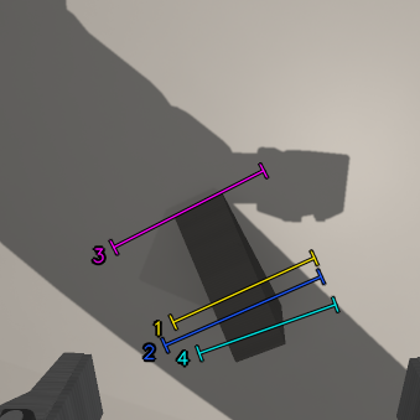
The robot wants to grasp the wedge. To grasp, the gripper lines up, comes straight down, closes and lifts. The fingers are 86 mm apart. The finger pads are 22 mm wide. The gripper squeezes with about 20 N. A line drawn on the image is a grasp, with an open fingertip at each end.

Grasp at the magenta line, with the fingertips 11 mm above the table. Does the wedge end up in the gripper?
No
